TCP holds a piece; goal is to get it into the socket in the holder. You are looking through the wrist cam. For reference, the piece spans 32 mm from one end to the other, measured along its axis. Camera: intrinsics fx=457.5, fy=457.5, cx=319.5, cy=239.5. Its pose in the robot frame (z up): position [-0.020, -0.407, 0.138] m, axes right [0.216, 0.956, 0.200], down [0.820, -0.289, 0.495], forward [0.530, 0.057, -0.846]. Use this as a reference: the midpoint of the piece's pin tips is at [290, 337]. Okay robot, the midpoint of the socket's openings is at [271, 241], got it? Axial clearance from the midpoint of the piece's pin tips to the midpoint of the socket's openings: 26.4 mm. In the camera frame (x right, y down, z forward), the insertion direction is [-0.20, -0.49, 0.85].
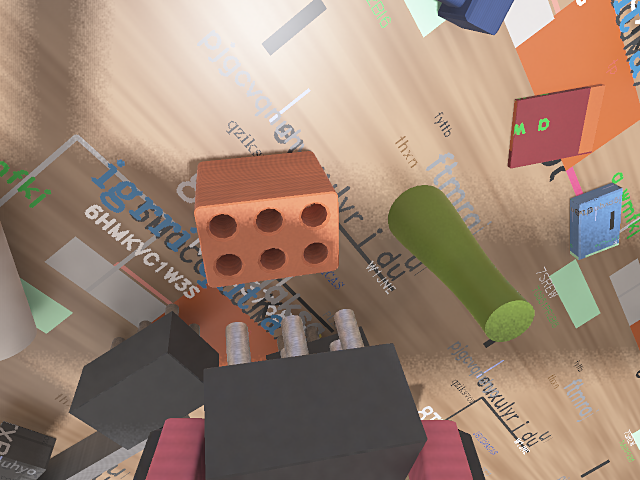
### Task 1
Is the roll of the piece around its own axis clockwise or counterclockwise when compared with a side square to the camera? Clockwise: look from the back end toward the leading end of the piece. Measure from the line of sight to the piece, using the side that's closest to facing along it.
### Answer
clockwise

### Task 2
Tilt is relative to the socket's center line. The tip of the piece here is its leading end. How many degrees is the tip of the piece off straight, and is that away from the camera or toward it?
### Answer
14°, toward the camera

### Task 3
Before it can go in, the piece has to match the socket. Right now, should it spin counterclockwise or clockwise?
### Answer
counterclockwise

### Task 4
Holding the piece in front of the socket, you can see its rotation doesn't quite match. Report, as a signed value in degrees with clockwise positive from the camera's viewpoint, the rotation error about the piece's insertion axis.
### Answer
+3 degrees

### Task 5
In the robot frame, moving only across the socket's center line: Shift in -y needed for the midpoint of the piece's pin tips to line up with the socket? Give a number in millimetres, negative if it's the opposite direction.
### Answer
-1.4

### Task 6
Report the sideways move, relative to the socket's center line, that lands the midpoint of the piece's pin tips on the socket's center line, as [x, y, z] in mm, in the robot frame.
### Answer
[-10.4, 1.4, 0.0]

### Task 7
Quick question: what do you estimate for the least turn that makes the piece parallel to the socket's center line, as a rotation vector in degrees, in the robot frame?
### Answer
[-3, -14, 0]

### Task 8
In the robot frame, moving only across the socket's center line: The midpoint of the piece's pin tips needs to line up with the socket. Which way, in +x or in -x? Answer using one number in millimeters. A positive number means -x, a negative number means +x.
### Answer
10.4

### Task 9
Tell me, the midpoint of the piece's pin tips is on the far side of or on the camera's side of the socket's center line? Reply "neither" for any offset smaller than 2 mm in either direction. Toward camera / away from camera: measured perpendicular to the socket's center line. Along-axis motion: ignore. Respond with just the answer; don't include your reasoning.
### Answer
far side

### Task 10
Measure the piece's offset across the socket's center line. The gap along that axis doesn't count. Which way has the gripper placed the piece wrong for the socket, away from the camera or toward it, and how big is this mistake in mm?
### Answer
Away from the camera, 10.4 mm.
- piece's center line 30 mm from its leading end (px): [314, 473]
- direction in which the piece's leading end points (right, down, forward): [-0.19, -0.69, 0.69]
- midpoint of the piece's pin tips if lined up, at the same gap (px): [284, 301]
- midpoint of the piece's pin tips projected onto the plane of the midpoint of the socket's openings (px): [277, 273]
